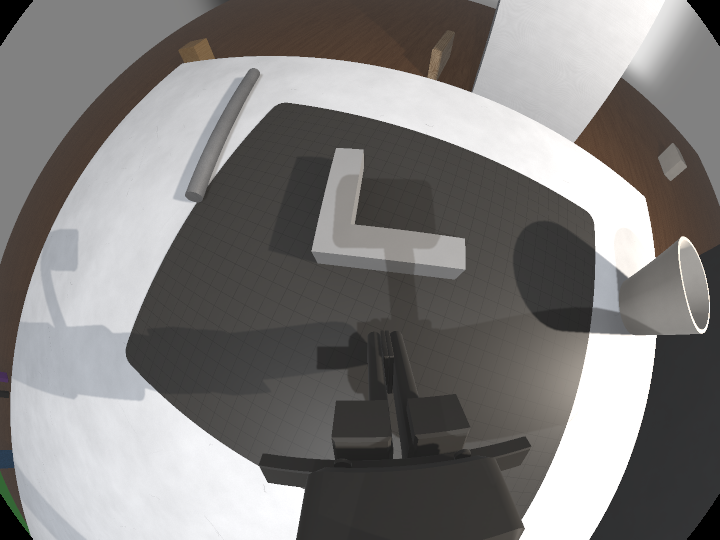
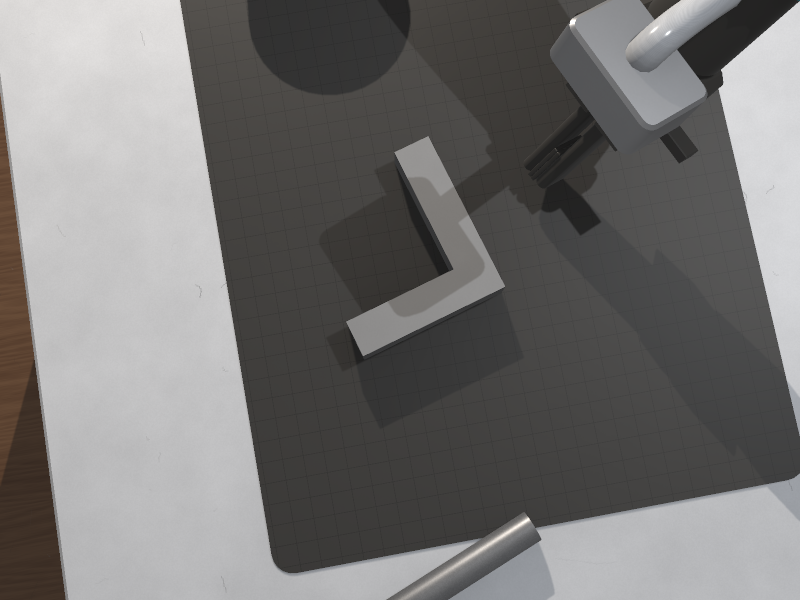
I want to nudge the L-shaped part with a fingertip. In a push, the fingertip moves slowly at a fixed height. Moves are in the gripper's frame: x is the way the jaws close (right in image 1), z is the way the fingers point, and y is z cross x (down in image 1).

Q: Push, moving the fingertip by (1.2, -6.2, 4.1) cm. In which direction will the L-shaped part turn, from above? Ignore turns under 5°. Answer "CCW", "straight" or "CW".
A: CCW
